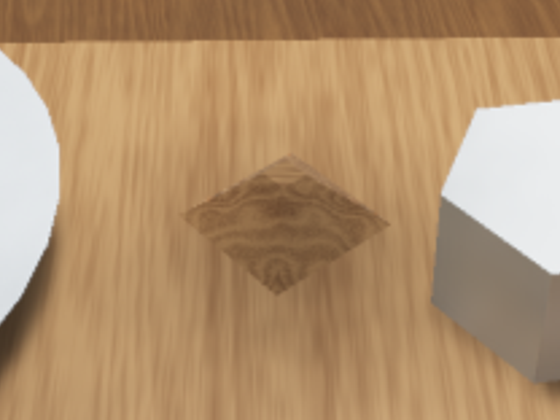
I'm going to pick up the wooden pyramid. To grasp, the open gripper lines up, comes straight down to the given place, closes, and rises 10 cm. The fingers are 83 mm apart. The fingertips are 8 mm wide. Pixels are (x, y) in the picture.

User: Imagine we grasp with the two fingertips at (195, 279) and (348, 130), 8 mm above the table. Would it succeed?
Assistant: No
